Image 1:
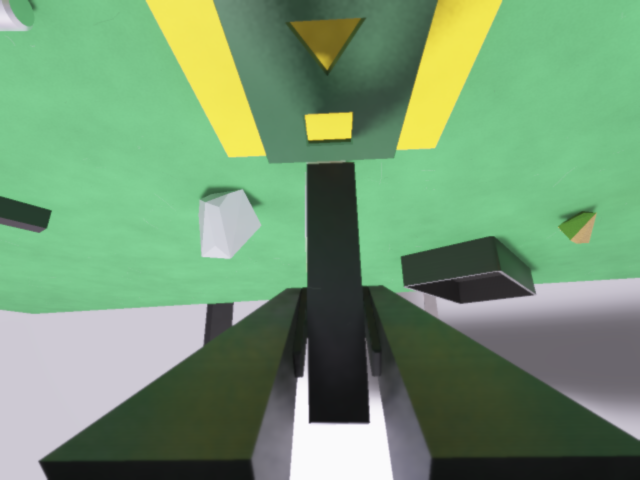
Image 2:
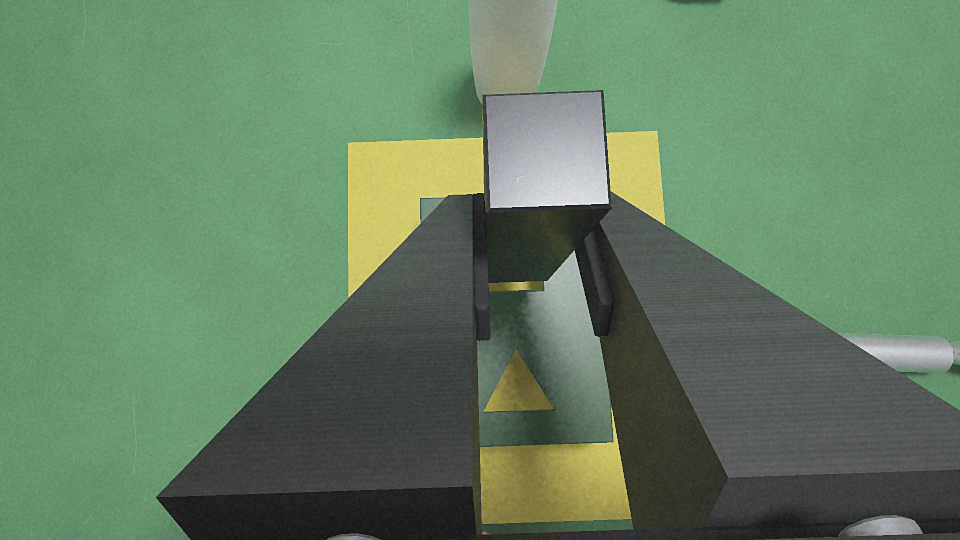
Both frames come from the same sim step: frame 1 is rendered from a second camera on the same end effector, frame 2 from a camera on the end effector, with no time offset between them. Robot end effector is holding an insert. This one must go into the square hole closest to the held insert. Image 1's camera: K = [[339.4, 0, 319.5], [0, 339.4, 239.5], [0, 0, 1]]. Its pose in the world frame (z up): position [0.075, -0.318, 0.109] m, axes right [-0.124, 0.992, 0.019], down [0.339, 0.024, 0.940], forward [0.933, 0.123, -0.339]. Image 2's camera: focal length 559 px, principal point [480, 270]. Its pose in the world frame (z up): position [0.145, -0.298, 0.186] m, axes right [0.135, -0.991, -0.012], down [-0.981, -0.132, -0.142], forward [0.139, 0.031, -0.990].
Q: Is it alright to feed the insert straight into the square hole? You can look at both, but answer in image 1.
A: Yes. It's lined up and straight, so slide it straight in.
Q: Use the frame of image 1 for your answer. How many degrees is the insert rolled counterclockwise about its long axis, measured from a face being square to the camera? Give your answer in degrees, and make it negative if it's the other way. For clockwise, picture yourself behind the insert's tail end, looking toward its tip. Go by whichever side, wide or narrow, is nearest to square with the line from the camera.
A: 0.0
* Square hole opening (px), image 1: [329, 130]
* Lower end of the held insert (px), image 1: [330, 174]
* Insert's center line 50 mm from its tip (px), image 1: [336, 335]
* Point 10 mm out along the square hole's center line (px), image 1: [330, 155]
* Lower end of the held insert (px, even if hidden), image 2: [515, 252]
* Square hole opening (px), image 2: [512, 262]
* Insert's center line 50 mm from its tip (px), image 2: [532, 196]
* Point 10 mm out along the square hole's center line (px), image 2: [514, 256]
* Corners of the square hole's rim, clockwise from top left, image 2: [483, 235], [539, 233], [541, 289], [485, 291]
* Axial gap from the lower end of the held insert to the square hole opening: 17.3 mm
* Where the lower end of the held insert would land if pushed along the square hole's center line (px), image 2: [512, 263]
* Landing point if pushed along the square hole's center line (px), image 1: [329, 129]
